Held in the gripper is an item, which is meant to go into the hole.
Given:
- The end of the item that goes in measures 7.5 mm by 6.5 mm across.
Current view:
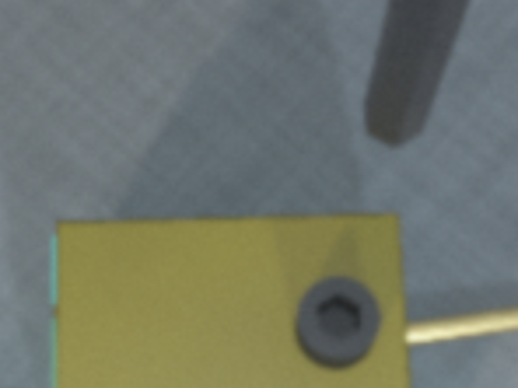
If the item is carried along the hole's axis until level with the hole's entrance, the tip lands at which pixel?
[338, 297]
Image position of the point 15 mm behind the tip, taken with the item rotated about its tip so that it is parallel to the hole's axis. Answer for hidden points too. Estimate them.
[407, 70]
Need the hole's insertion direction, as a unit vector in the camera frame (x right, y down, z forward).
[-0.01, 0.36, 0.93]
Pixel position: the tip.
[392, 120]
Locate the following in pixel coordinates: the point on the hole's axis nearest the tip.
[392, 147]
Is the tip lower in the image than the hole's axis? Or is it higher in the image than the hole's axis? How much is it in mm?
3.4 mm higher
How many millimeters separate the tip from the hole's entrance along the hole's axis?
Hard to tell when looking along the axis: about 71 to 98 mm. A side view would settle it.
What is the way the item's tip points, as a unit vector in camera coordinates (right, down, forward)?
[-0.01, 0.36, 0.93]
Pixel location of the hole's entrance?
[339, 317]
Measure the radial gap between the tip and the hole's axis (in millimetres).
3.4
